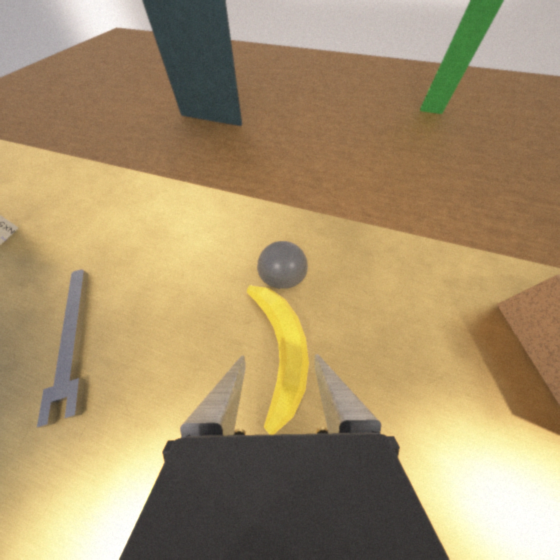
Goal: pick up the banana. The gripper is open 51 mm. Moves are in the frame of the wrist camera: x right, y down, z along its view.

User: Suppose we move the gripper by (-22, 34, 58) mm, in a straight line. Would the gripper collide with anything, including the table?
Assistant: Yes.

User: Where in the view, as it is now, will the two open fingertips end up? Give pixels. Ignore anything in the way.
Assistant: (231, 375) and (283, 374)

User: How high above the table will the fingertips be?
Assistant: 2 mm
